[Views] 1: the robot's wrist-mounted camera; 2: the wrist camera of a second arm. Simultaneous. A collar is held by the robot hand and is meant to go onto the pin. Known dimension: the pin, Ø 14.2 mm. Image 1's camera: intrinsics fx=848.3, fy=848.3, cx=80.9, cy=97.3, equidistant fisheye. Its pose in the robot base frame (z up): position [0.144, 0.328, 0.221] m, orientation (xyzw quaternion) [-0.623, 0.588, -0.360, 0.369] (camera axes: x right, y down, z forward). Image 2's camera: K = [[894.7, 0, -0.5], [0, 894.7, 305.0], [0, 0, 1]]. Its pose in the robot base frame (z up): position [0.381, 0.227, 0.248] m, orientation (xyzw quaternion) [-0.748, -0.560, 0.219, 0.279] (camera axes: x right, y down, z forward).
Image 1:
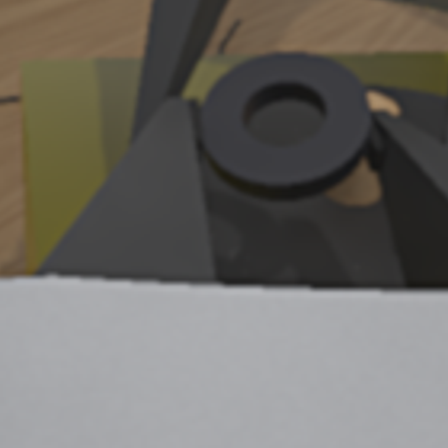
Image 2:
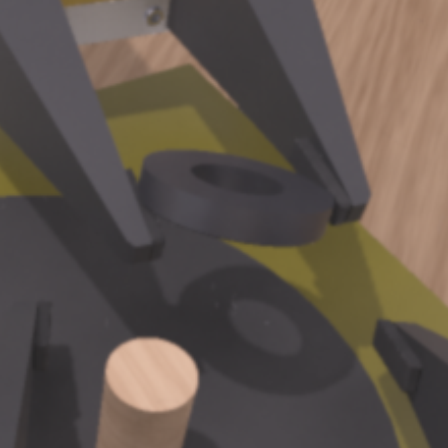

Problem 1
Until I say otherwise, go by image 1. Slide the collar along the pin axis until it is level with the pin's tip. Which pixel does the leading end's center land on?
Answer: (282, 162)

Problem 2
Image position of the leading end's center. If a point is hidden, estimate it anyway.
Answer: (286, 132)

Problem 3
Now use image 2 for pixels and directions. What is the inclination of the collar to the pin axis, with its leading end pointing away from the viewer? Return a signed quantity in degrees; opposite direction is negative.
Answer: -24.2

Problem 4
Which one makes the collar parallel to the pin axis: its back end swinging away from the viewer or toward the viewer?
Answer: toward

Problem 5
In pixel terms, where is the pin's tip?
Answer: (151, 373)

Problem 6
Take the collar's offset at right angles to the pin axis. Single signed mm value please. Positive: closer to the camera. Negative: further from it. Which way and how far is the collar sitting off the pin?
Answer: -33.2

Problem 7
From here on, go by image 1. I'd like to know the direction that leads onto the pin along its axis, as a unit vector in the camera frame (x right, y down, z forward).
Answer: [-0.02, 0.88, 0.47]

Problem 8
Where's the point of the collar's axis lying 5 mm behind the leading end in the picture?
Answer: (284, 115)

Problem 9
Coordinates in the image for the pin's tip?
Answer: (367, 106)

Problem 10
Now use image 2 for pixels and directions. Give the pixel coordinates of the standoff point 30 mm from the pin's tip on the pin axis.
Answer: (177, 234)

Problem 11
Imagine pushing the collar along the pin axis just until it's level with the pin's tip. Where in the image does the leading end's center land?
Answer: (221, 238)

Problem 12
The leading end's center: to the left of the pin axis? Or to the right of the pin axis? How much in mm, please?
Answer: right, 6.5 mm

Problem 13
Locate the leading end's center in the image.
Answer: (228, 210)

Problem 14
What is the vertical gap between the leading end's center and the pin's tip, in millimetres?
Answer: 6.6 mm
